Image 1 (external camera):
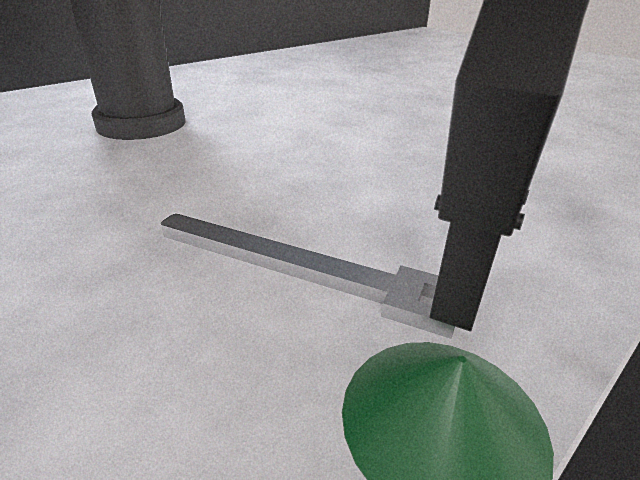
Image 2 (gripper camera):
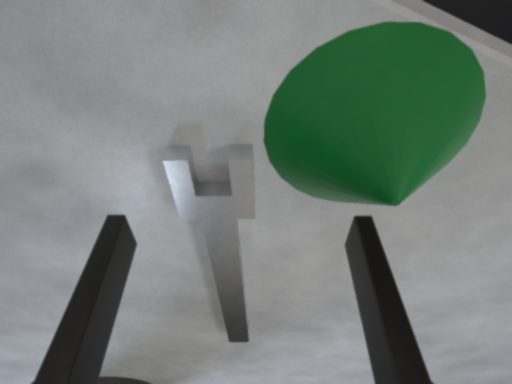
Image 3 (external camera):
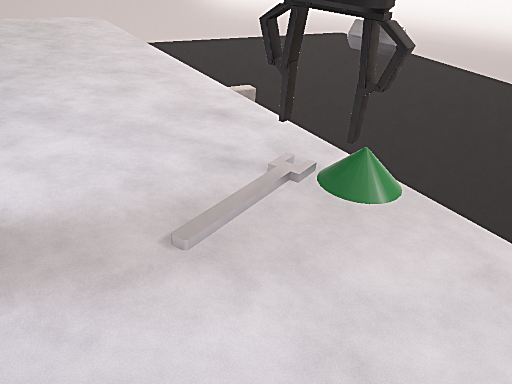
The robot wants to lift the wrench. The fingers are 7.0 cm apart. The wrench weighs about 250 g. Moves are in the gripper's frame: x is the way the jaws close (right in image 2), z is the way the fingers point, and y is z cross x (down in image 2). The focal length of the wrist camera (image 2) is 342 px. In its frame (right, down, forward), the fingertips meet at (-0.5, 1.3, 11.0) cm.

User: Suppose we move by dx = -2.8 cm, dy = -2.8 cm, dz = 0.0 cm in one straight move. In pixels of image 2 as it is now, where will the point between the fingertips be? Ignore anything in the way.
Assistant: (132, 164)

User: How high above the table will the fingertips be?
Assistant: 4.3 cm

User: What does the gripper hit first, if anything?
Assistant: Nothing
